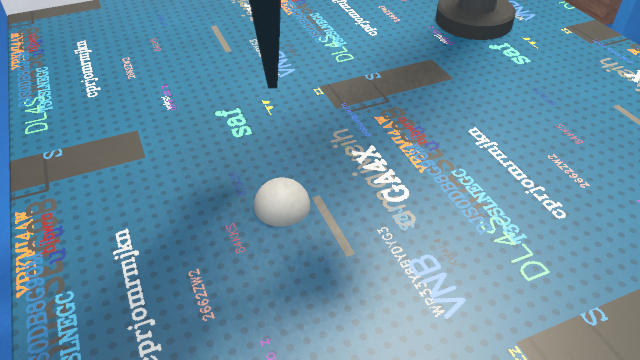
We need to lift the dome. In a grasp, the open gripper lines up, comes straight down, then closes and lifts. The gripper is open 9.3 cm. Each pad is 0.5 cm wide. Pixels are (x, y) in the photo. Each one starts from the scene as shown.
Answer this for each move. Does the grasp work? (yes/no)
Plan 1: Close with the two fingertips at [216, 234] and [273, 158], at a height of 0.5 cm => no
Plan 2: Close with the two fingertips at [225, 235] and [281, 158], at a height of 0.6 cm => no
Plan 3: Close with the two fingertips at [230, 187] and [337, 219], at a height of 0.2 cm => yes
